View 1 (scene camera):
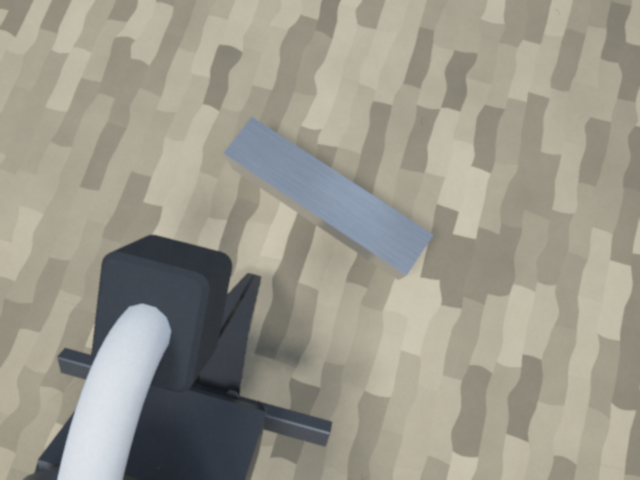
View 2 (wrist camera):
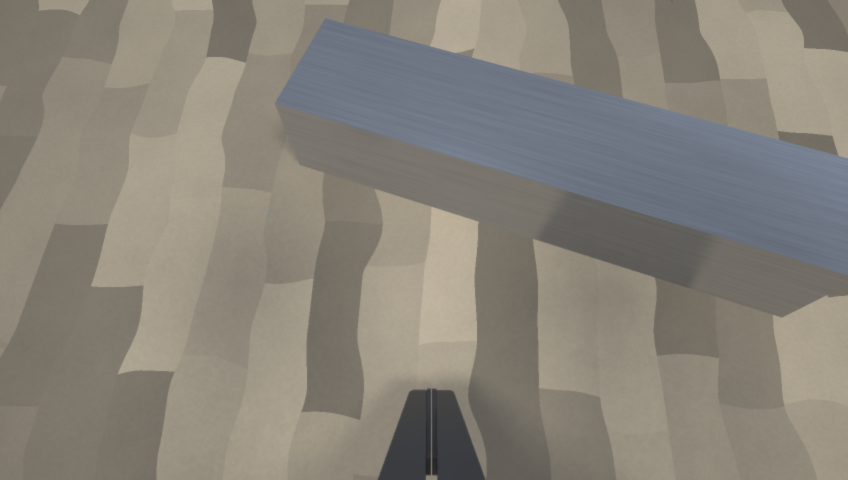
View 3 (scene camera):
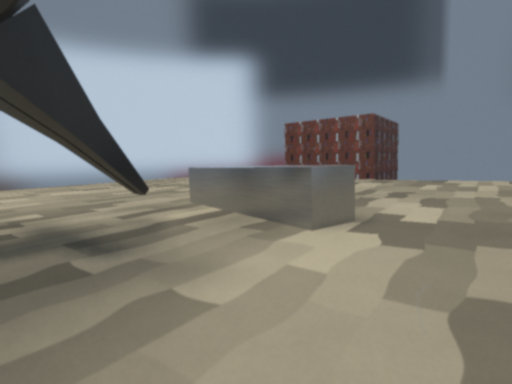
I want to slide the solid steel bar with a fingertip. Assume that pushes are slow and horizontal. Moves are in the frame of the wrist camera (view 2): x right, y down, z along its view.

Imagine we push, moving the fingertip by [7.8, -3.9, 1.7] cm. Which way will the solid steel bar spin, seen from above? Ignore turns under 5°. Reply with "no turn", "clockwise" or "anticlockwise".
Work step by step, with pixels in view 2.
The push goes from [431, 396] to [766, 207].
In view 2, it goes mostly right.
The center of mass is at [547, 164]. Projected to the push's height, it's at [549, 159].
The push's line passes below the center of mass.
Pushing right, below the center of mass, turns it counterclockwise.
Answer: anticlockwise
